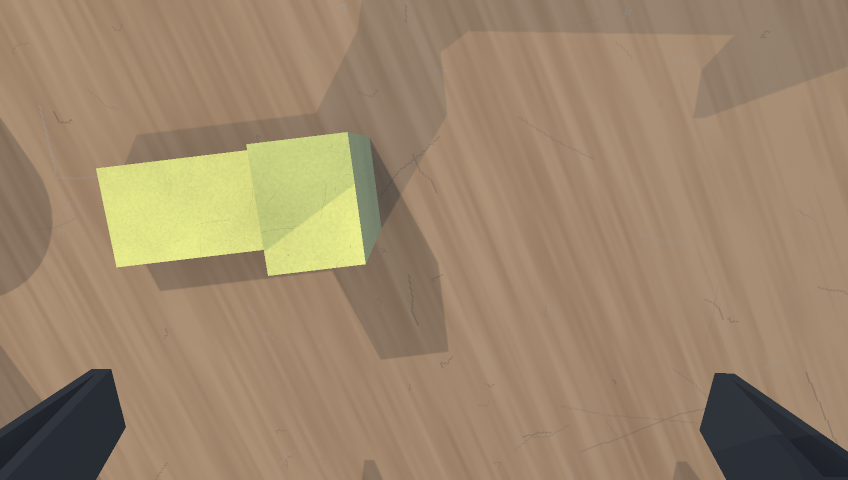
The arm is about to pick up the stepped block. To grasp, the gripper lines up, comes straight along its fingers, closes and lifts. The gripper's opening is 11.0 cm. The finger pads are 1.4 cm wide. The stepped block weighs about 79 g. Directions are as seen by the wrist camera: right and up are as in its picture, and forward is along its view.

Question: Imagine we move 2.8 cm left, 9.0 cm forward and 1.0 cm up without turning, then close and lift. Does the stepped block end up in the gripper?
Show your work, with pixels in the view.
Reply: Open fingertips: (175, 298) and (496, 300)
Their height above the table: 1.3 cm
Way in: clear.
Between the pads: nothing. They close 0.8 cm to the side of it.
Answer: No.
